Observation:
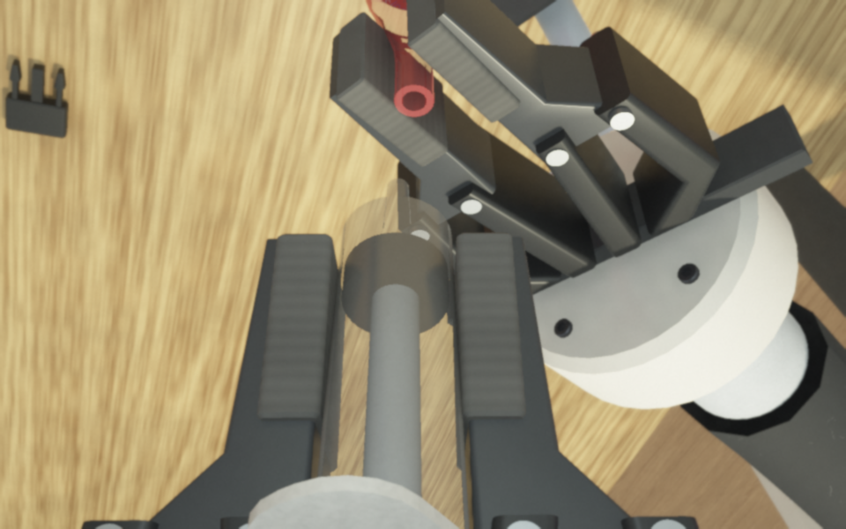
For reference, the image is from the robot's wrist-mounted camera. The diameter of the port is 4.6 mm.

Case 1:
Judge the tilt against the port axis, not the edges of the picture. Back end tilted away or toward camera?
toward
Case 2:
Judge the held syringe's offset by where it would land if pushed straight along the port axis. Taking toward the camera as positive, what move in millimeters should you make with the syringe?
-2.0 mm
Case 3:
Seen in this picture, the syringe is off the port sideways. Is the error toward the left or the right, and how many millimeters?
Toward the left, 2.6 mm
